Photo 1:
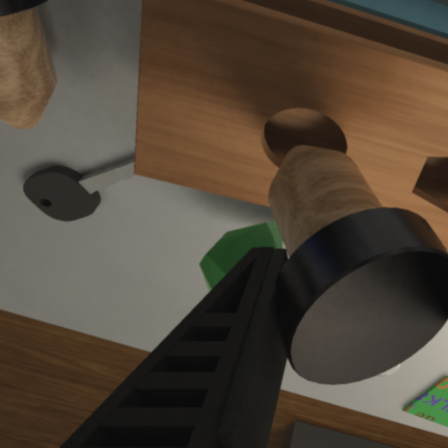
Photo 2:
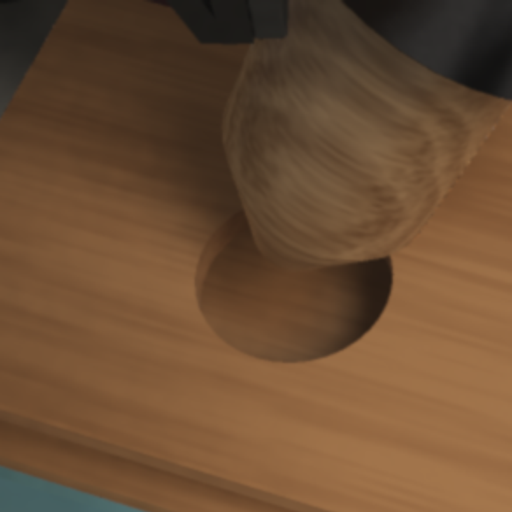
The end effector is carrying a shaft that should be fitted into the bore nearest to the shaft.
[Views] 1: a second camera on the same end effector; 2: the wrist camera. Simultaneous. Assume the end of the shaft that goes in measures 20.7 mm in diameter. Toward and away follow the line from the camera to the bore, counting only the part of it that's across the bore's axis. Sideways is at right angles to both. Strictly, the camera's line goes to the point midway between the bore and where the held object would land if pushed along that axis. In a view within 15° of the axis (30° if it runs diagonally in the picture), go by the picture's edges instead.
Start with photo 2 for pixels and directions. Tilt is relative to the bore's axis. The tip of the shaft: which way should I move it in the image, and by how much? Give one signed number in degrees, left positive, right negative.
-26°
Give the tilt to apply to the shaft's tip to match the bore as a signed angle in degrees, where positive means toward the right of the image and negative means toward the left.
+26°
